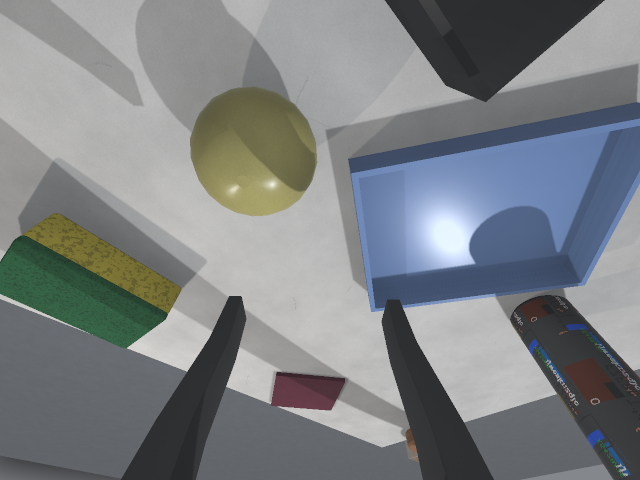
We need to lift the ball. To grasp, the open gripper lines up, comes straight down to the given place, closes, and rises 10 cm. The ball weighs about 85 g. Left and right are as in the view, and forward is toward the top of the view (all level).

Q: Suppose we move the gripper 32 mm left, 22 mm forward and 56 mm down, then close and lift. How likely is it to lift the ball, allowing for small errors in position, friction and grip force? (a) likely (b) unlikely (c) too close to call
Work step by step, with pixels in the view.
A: Open fingertips: (204, 206) and (316, 209)
Their height above the table: 39 mm
Way in: clear.
The fingers overlap it by 19 mm from their tips.
They meet a corner or a slope.
That's too steep for friction to hold.
Answer: b

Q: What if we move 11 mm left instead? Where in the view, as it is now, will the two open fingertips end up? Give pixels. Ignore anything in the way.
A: (221, 308) and (361, 311)

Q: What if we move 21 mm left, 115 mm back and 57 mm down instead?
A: (256, 340) and (330, 342)

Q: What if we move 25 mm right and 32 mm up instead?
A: (293, 378) and (468, 381)

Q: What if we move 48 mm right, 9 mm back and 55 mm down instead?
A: (339, 249) and (440, 251)
